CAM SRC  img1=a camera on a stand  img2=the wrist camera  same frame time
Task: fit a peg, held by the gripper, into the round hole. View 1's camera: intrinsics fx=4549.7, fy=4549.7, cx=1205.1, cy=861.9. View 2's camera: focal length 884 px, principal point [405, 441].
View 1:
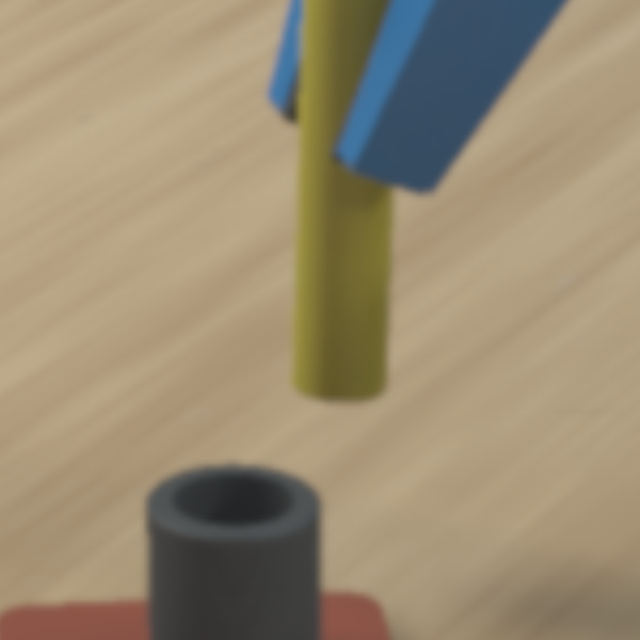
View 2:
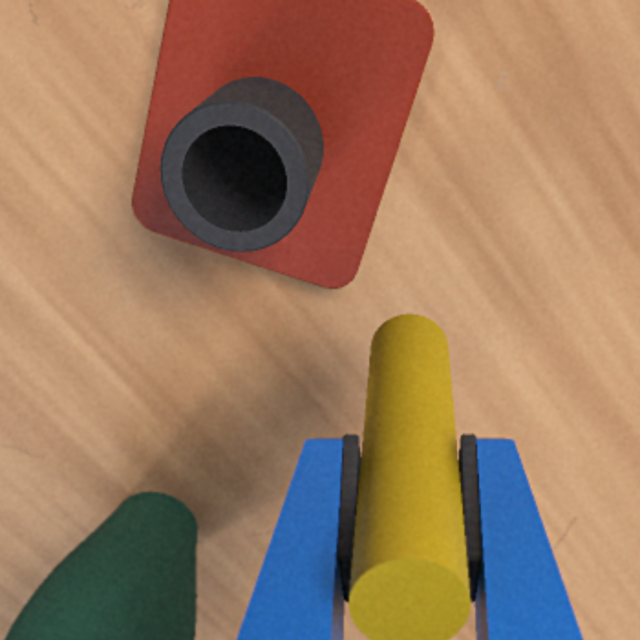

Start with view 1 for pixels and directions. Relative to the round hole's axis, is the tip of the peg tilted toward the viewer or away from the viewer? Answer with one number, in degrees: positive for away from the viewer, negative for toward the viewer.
-1
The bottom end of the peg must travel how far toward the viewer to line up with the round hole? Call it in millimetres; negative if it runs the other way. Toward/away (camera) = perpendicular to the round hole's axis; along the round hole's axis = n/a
37
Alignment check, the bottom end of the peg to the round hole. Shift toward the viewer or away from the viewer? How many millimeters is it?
Toward, 37 mm
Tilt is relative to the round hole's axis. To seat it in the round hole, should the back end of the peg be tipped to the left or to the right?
left
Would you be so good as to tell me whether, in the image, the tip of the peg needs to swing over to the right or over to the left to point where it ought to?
It needs to swing 2° over to the right.
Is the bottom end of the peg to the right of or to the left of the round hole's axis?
Right
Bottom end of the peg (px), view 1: [339, 384]
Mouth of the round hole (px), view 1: [233, 499]
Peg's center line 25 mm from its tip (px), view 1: [345, 219]
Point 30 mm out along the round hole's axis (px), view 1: [231, 294]
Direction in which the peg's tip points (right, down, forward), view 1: [-0.12, 0.87, 0.48]
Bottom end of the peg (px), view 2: [409, 350]
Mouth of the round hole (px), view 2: [234, 180]
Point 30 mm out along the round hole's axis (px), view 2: [193, 236]
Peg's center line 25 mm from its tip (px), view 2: [409, 424]
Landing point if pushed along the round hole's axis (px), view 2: [409, 349]
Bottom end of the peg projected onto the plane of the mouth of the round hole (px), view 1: [339, 387]
